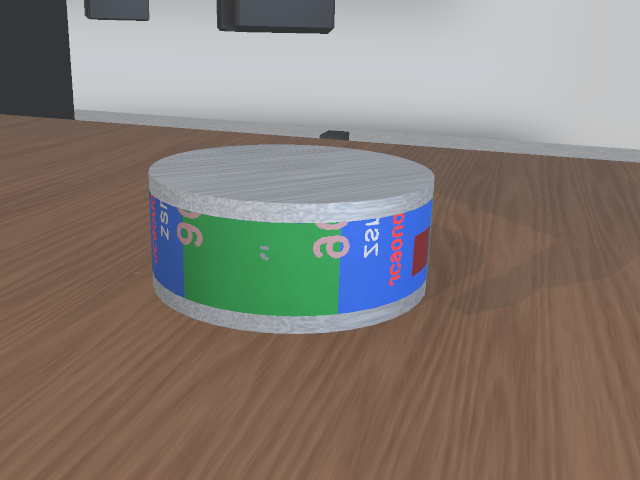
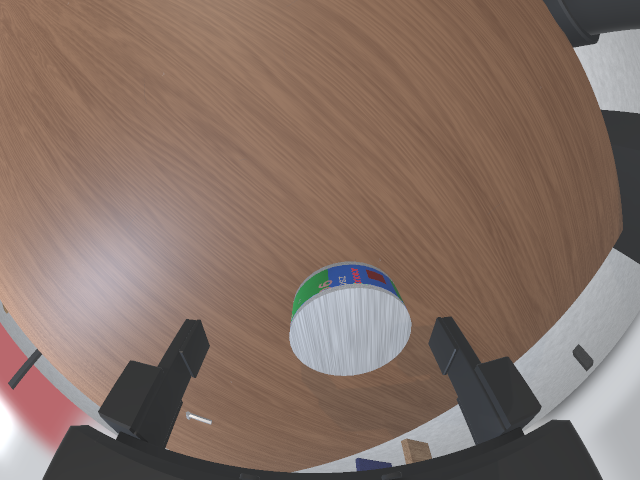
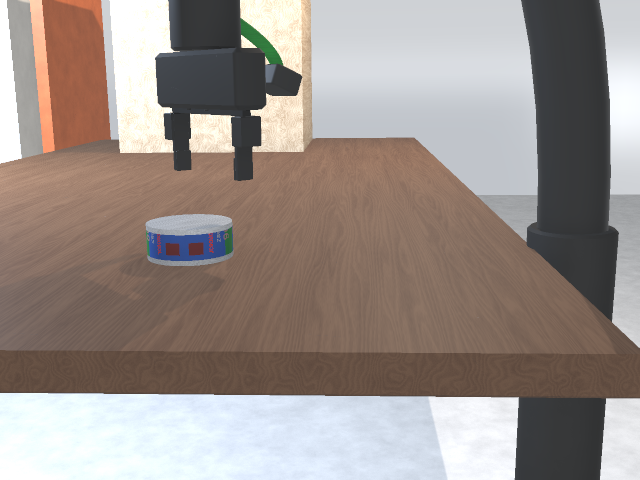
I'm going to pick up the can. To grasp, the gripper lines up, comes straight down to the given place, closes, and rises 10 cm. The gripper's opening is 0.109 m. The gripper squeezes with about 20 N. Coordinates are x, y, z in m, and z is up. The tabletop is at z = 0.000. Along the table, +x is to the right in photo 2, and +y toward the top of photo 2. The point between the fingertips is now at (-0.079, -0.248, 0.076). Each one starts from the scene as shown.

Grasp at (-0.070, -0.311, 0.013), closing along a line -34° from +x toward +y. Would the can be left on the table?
No.

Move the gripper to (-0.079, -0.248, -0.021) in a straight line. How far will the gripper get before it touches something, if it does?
About 0.077 m

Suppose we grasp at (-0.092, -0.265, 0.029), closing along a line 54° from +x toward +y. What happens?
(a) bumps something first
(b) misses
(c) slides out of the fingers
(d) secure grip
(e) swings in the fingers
c

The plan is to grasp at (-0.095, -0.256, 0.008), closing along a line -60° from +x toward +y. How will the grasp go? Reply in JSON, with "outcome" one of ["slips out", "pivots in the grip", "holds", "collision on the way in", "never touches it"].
{"outcome": "collision on the way in"}

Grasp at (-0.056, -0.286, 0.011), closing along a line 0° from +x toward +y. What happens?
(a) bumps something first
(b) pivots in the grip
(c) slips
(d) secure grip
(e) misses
d

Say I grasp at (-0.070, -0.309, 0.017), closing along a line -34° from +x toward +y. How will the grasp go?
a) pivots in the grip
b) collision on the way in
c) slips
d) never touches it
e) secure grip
e

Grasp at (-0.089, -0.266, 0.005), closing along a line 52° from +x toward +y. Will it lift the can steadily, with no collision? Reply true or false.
false

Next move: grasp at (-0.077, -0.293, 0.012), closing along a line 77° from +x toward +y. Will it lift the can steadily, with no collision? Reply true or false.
true

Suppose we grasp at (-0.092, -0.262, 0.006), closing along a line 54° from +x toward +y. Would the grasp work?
No

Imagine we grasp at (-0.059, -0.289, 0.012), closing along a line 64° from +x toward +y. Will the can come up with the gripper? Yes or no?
Yes

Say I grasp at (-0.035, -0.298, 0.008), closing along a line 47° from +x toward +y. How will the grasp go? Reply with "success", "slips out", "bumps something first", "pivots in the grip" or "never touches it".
success
